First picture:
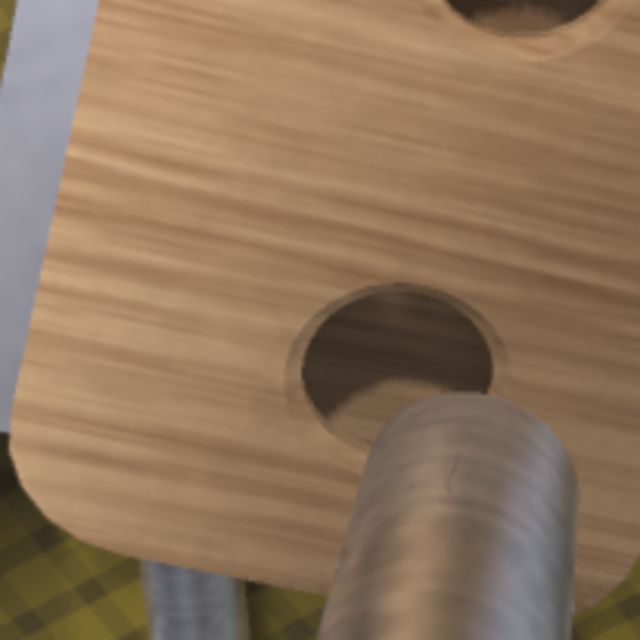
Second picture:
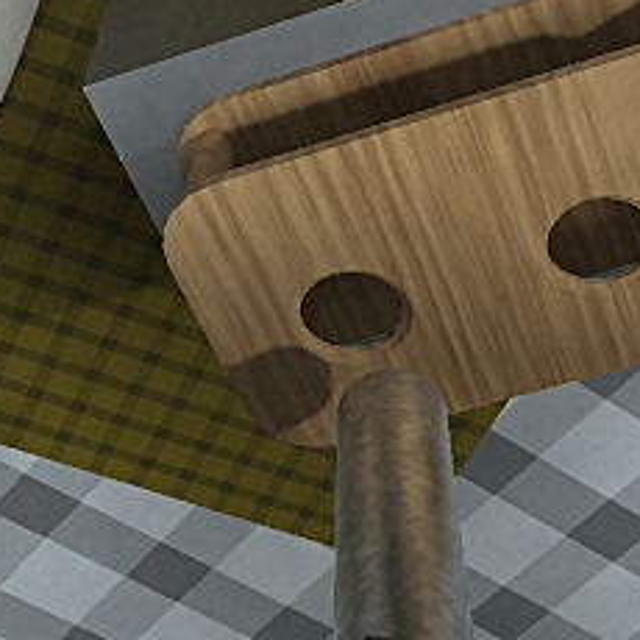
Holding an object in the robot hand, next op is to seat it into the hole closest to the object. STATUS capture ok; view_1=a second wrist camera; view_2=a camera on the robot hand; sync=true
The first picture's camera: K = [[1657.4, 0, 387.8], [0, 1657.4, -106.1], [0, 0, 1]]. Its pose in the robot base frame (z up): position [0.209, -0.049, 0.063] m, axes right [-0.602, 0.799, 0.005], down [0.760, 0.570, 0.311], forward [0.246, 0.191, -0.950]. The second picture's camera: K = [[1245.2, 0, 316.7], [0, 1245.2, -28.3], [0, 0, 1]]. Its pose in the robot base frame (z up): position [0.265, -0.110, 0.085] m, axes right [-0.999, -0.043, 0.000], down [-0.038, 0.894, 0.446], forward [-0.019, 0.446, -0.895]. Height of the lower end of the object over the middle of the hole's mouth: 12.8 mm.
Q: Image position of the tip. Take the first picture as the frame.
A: [470, 489]

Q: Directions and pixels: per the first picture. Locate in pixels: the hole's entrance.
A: [397, 383]

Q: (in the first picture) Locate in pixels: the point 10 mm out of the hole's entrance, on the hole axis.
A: [399, 490]

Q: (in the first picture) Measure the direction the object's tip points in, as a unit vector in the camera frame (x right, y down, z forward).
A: [0.15, -0.24, 0.96]

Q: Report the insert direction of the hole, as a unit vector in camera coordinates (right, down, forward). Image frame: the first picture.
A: [0.00, -0.31, 0.95]

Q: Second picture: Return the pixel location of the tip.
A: [391, 415]

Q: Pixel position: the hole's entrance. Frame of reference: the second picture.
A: [351, 317]

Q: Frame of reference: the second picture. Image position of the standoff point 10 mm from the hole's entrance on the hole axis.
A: [353, 383]

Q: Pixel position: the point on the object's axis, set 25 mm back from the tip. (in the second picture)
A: [401, 599]

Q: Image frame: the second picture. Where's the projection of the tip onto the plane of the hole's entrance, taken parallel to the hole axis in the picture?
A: [385, 330]

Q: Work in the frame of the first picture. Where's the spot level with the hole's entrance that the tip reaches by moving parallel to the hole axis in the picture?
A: [459, 352]

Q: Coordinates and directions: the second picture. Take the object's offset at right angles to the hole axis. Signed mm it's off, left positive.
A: -3.8 mm

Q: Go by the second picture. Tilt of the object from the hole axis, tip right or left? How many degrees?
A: Right, 0.8°

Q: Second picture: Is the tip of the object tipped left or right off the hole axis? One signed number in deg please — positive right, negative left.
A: 0.8

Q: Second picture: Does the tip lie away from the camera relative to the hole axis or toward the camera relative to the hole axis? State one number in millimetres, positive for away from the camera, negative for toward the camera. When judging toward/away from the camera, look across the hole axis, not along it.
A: 2.1

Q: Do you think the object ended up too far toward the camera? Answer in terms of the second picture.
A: No

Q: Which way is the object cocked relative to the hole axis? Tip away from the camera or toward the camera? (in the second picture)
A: Away
